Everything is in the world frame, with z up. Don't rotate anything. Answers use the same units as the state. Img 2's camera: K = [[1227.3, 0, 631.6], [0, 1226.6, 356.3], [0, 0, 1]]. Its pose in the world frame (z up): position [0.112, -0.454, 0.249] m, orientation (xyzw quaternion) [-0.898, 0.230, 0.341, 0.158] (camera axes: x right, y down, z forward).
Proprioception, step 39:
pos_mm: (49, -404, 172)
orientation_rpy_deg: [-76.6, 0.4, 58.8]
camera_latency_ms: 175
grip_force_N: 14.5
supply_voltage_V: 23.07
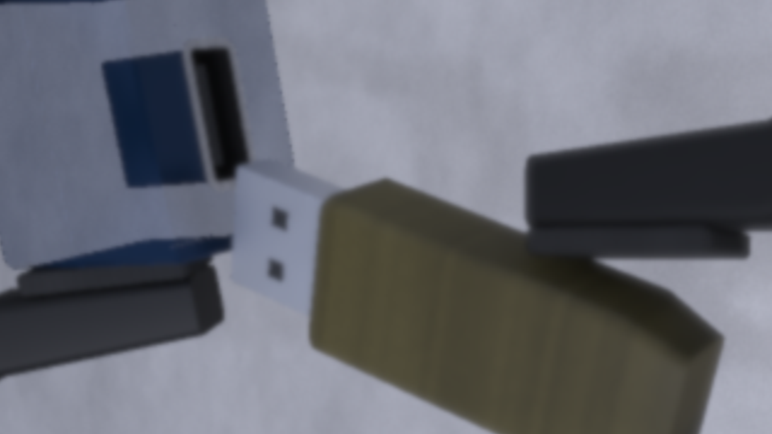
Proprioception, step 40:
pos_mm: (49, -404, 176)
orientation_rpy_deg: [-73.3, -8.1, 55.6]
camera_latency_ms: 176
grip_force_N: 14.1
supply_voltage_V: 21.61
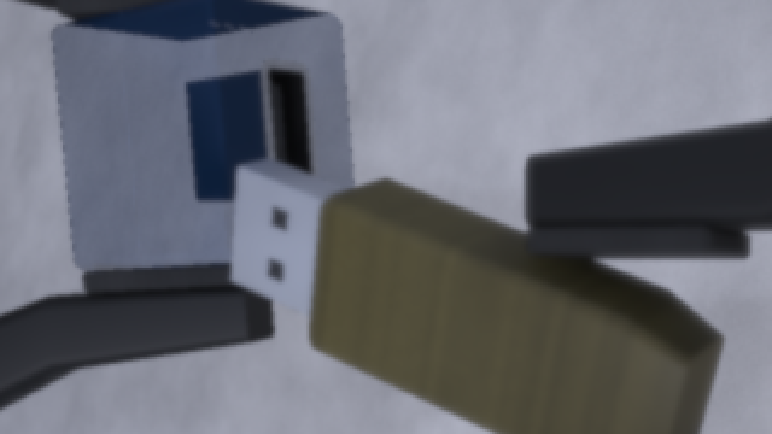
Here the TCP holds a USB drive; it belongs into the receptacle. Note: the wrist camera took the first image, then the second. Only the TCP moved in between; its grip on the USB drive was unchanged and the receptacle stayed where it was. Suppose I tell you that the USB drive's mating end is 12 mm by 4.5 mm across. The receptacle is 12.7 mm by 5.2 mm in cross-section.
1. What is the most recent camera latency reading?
176 ms
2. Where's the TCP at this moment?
(49, -404, 176)
